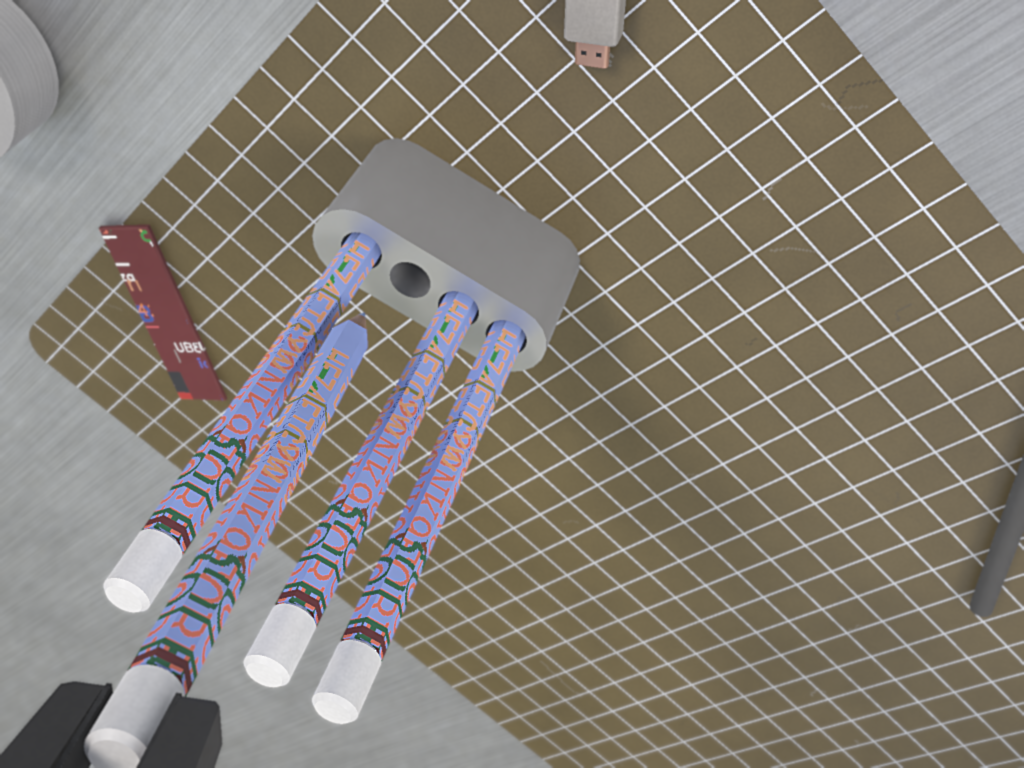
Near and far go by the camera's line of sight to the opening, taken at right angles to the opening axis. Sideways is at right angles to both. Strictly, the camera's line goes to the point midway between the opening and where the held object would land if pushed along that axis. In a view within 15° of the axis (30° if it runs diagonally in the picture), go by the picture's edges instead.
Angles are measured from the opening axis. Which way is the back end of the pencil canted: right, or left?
It's canted right.
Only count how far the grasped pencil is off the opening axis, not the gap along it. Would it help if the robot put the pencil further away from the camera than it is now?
Yes
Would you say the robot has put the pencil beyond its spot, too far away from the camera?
No
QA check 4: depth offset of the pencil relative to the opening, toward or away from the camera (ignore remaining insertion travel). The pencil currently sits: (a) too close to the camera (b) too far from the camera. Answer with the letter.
a
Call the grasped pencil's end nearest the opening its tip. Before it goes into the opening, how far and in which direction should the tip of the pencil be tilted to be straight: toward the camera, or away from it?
15° toward the camera
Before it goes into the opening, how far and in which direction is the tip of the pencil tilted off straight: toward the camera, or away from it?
15° away from the camera
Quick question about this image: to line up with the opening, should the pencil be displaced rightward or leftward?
It should be displaced rightward.
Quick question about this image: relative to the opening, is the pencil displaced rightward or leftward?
It's displaced leftward.
